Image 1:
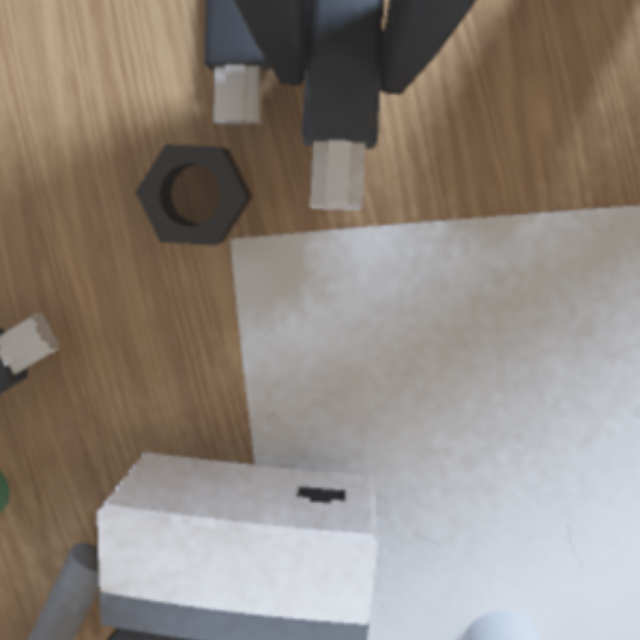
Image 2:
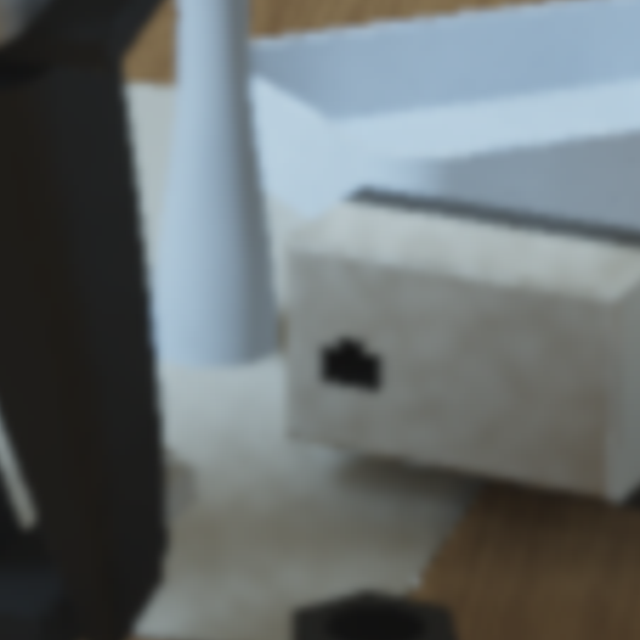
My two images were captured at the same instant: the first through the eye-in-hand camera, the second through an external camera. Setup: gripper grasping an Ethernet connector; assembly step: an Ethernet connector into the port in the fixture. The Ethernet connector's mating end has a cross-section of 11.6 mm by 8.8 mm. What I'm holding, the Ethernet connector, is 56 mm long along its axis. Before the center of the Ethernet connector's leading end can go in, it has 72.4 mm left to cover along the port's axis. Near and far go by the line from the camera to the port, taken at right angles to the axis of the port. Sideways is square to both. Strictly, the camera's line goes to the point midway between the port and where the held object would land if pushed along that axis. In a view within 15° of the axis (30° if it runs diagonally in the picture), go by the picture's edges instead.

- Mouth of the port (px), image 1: x=321, y=493
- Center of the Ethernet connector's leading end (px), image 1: x=335, y=208
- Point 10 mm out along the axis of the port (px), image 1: x=324, y=457
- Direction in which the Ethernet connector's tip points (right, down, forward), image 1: [-0.06, 1.00, -0.02]
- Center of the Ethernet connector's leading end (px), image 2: x=164, y=475
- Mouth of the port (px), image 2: x=350, y=368
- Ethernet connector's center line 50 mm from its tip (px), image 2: x=15, y=622
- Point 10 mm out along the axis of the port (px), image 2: x=325, y=386
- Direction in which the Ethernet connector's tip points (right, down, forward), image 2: [0.46, -0.38, 0.80]
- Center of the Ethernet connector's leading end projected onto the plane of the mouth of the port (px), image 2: x=360, y=339
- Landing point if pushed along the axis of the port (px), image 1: x=312, y=502

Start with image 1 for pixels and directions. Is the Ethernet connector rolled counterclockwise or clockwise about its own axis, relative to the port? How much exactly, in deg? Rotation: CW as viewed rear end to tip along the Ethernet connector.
Counterclockwise, 2°

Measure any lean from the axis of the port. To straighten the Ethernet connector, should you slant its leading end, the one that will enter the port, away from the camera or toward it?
away

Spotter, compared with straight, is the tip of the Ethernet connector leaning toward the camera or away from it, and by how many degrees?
Toward the camera, 7°

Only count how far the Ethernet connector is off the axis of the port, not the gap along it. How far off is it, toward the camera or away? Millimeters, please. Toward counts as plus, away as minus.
+5.9 mm

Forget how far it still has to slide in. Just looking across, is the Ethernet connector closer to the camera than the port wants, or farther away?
closer

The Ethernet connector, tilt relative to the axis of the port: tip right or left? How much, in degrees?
Right, 1°

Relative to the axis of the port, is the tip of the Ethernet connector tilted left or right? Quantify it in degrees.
Right, 1°

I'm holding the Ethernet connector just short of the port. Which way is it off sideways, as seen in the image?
Left.

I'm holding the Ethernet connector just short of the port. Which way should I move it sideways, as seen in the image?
Right.
